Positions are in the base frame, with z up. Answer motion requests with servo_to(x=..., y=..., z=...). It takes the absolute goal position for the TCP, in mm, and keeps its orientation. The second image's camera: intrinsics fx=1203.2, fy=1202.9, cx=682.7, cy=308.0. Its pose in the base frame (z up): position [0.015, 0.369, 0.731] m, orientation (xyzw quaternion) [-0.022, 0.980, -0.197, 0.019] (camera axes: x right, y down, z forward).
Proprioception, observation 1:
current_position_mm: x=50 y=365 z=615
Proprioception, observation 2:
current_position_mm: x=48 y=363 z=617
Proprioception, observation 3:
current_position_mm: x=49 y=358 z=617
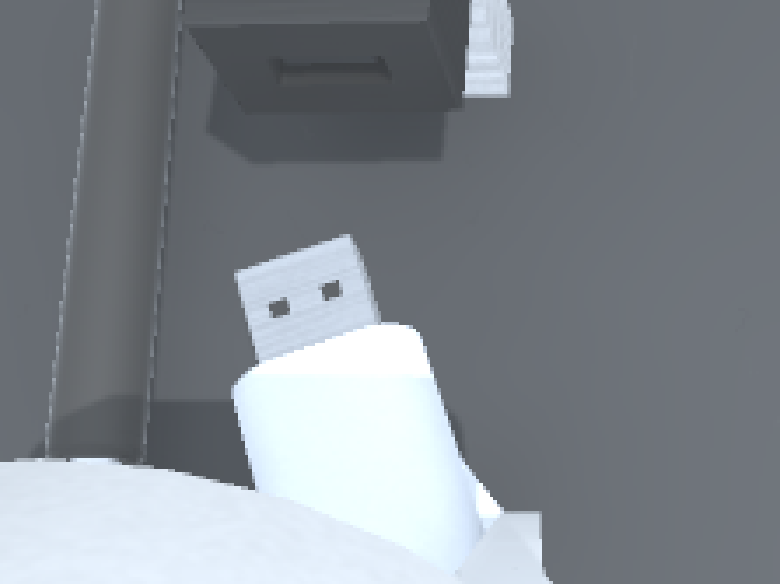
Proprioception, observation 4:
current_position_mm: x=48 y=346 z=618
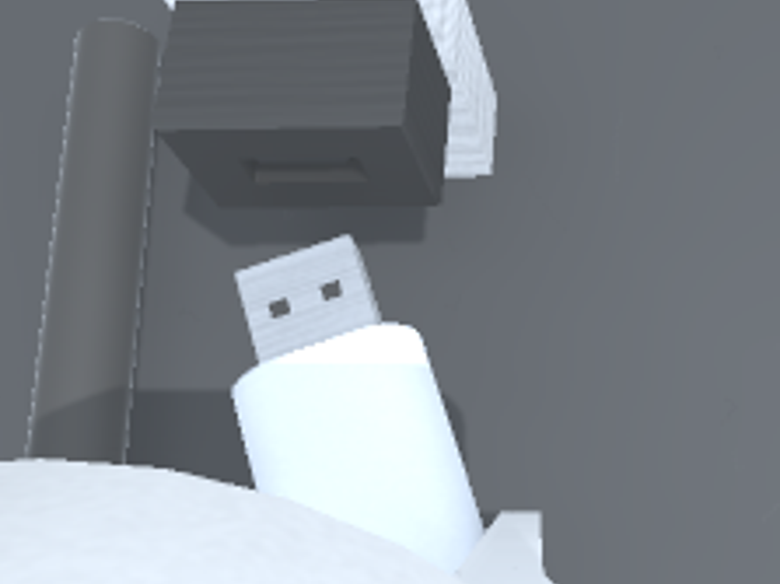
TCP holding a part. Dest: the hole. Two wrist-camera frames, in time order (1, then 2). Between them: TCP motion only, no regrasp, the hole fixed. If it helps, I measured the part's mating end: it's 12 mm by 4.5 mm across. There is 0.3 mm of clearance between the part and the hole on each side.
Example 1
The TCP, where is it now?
x=48 y=346 z=618
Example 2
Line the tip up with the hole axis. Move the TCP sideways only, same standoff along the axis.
servo_to(x=47, y=346, z=621)
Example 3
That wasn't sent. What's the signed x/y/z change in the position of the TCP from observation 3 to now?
x=-1 y=-12 z=1
